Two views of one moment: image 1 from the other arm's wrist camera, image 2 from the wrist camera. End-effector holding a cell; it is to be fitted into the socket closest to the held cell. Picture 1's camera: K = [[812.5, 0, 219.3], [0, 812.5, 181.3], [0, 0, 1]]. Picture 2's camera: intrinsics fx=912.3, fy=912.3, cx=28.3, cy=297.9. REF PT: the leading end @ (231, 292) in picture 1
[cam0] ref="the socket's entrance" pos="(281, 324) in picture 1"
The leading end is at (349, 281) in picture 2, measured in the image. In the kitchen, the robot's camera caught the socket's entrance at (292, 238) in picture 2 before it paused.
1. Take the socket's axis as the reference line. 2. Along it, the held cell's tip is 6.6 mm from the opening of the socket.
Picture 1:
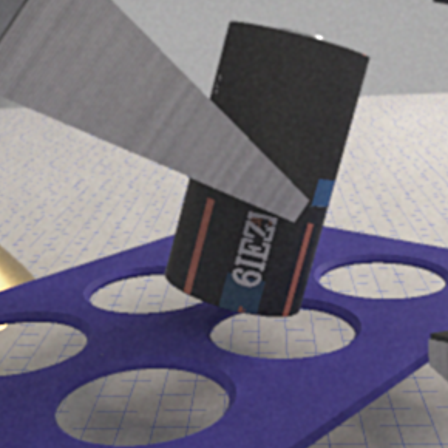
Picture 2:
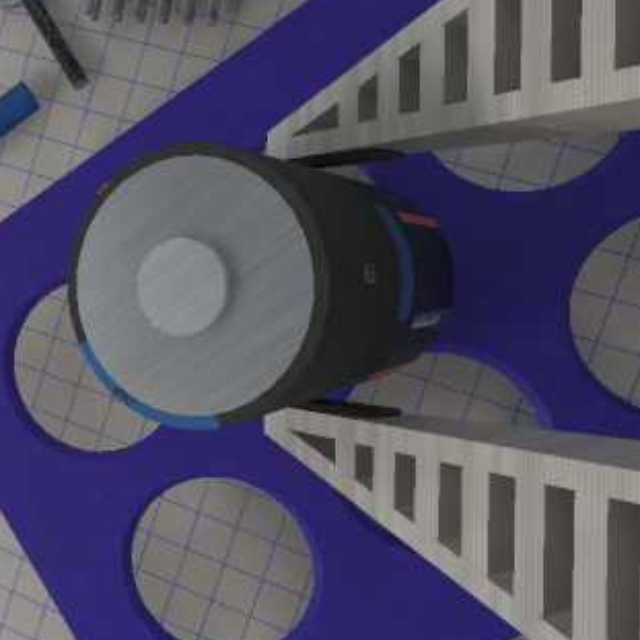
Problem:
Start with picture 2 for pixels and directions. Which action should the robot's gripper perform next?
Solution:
Swing the cell's tail end 18° right, pivoting on its leading end. Shift the cell 10 mm left and 8 mm up in the image. Then guide it straight in.
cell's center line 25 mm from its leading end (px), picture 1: (258, 190)
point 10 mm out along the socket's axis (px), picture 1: (280, 283)
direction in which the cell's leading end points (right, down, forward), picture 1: [-0.25, 0.96, 0.12]
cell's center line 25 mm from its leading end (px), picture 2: (297, 283)
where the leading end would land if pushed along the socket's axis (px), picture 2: (349, 281)
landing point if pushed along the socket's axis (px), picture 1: (232, 318)
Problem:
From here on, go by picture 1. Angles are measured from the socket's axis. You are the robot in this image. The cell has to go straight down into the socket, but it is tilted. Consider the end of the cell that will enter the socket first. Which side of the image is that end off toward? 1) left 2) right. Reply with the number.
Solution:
1
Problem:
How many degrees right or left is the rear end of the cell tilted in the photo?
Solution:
17° right.
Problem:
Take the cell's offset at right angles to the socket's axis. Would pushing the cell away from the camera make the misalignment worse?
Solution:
Yes
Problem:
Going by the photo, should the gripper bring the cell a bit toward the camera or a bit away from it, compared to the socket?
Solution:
A bit toward the camera, 5 mm.
